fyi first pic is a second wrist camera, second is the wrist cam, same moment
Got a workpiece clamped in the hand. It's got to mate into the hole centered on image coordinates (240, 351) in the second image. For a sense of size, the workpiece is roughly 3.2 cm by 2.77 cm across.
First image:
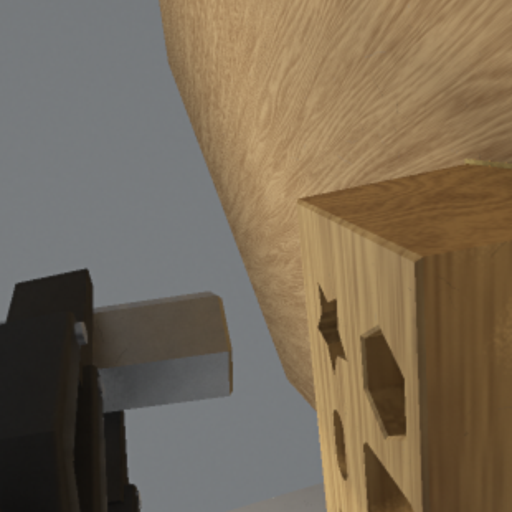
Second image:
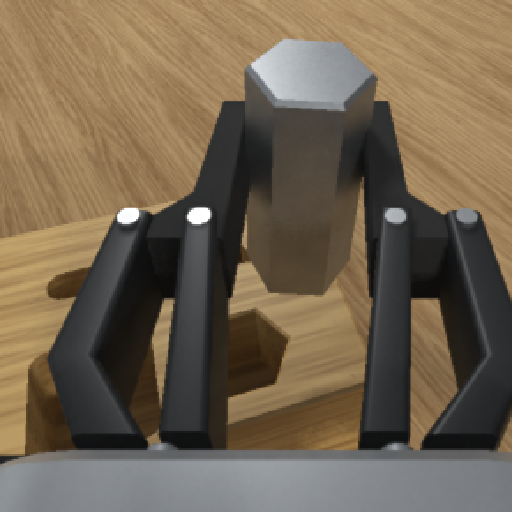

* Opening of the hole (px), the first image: (381, 384)
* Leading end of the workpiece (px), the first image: (223, 341)
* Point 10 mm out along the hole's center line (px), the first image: (345, 390)
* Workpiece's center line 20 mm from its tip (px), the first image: (152, 350)
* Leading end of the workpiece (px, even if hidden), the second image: (298, 259)
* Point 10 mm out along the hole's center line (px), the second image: (238, 335)
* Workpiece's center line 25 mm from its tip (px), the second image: (302, 205)
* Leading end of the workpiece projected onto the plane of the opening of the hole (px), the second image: (300, 335)
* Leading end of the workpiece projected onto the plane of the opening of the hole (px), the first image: (378, 313)
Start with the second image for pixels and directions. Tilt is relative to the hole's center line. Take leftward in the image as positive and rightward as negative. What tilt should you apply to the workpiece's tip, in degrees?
-4°
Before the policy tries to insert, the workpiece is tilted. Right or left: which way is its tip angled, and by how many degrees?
Left, 4 degrees
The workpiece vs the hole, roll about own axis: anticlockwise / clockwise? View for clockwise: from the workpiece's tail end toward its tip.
Clockwise
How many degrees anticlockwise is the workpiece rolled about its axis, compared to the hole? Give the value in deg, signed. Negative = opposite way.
-19
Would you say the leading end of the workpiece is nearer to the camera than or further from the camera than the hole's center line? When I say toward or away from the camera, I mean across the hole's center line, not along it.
Further
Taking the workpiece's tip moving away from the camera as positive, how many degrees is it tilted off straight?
2°
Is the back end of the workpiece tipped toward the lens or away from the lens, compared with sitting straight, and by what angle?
Toward the lens, 2°
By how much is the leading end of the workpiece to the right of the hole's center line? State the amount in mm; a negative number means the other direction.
+21.5
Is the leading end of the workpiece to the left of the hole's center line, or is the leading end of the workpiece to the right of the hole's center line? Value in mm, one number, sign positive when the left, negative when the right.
-21.5
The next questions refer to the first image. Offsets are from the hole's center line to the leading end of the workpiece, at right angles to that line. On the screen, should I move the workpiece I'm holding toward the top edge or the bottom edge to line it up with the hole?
bottom
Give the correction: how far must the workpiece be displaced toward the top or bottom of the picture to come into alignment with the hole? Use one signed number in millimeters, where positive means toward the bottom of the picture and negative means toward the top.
+19.5 mm
